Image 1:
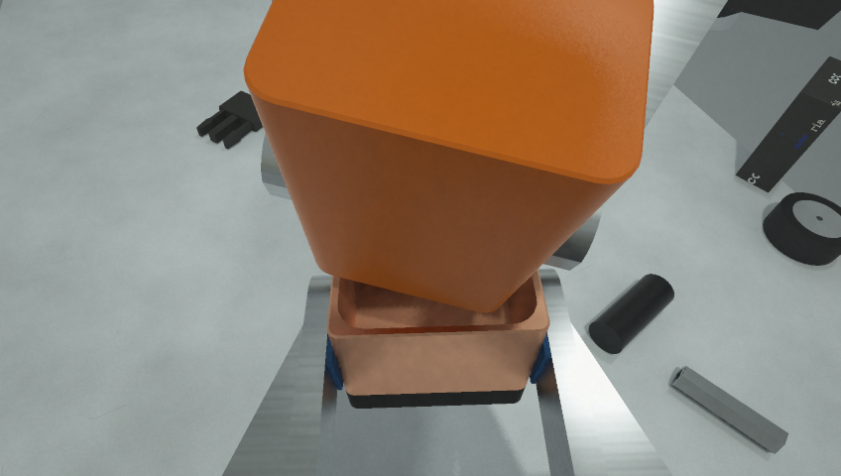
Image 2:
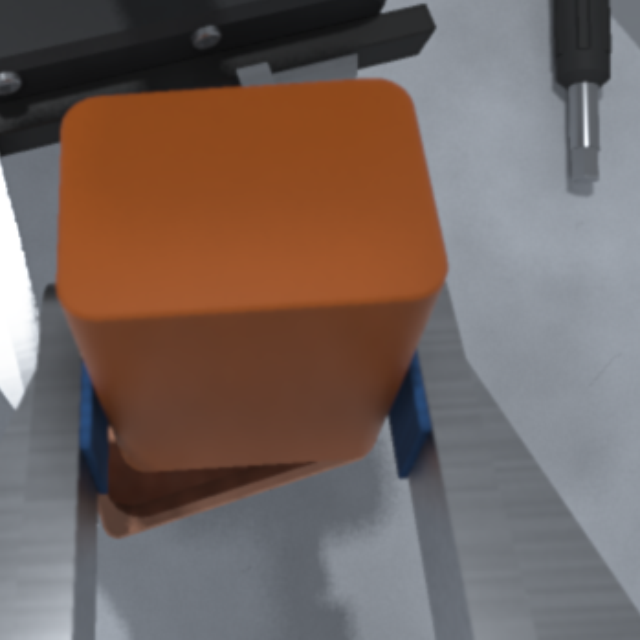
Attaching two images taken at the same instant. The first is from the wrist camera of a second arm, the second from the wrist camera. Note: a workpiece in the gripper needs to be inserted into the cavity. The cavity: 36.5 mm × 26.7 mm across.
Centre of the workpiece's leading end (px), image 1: (420, 232)
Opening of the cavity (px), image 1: (435, 265)
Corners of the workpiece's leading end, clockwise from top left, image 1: (348, 154), (521, 197), (500, 318), (309, 270)
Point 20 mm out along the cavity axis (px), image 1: (436, 192)
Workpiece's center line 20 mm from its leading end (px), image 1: (431, 179)
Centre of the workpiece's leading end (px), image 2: (243, 378)
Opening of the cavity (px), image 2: (213, 393)
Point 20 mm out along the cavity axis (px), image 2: (236, 385)
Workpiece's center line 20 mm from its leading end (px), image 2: (243, 317)
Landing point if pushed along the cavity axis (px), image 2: (230, 383)
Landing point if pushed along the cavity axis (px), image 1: (420, 268)

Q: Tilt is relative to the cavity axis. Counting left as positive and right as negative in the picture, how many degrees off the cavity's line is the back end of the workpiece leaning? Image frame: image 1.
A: -5°

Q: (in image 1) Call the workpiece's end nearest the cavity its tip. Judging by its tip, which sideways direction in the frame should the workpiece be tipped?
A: Right

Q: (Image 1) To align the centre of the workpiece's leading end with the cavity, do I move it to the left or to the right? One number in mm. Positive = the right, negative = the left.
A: 2.7

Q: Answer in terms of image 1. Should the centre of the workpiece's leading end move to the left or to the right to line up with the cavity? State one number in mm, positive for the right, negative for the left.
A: 2.7

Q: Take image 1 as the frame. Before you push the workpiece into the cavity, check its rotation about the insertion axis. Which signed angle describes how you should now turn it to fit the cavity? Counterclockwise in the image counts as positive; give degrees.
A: +15°

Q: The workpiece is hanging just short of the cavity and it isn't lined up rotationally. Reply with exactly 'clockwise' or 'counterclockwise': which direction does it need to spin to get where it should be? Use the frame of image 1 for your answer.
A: counterclockwise

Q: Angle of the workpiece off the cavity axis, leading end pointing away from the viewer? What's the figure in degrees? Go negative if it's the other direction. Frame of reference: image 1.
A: 18

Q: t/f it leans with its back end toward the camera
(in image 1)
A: true

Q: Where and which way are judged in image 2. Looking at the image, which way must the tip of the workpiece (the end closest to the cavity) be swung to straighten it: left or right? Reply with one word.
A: left

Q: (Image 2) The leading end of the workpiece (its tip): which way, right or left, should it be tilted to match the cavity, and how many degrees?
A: Left, 9°
